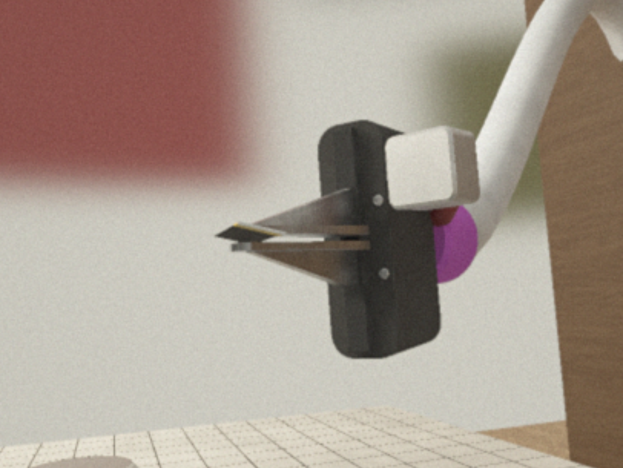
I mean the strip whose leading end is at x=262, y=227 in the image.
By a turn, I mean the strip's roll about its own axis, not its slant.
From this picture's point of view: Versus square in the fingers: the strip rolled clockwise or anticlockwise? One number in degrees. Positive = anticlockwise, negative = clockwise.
-16

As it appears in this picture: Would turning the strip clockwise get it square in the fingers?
No

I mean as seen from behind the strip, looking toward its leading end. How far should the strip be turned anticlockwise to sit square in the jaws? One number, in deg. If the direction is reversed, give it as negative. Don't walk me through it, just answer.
-16

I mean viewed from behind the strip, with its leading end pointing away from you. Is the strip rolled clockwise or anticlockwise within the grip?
Anticlockwise
